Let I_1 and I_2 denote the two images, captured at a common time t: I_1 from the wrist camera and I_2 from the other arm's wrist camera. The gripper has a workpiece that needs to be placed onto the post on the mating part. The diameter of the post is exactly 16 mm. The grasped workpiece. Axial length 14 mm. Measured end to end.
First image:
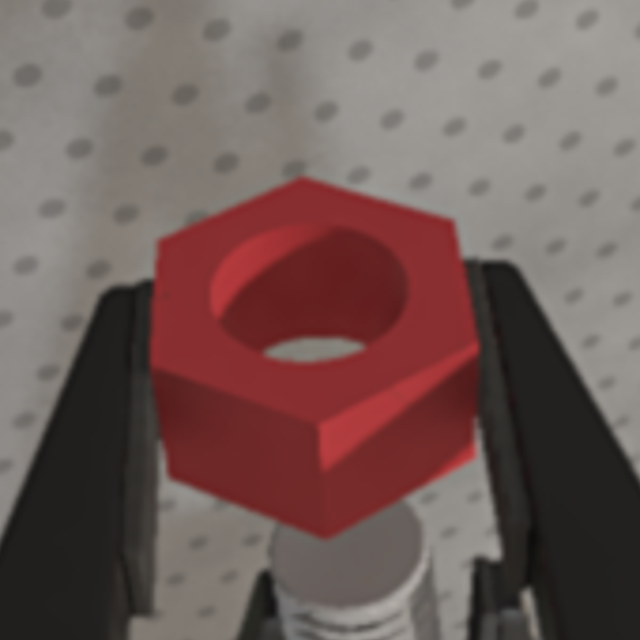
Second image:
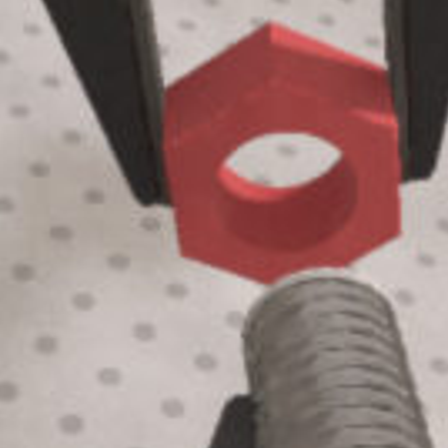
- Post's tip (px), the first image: (348, 544)
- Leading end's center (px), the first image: (317, 404)
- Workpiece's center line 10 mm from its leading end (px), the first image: (311, 320)
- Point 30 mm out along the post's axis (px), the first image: (310, 315)
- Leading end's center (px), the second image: (286, 194)
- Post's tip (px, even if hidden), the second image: (317, 326)
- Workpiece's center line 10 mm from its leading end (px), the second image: (282, 146)
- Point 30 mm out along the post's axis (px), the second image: (283, 166)
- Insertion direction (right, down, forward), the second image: [0.18, 0.56, -0.81]
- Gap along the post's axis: 0.0213 m
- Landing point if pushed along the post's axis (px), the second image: (311, 312)
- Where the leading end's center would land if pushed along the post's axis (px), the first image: (343, 561)
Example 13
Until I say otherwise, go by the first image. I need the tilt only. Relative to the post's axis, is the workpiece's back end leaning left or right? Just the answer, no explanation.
Right
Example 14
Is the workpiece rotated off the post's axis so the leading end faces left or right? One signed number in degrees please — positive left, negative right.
4
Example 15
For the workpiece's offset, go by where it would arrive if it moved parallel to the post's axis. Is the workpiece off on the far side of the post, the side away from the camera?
No
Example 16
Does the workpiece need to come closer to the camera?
No.
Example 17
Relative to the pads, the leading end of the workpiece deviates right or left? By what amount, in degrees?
0°
